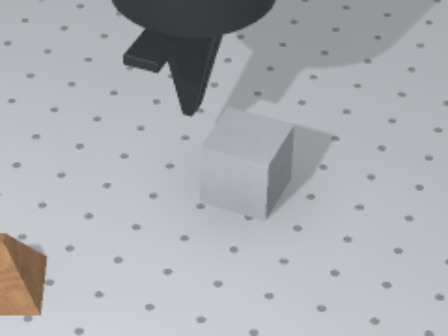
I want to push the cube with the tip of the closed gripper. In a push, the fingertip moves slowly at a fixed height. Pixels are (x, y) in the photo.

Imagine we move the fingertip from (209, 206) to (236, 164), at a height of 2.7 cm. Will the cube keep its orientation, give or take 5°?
Yes
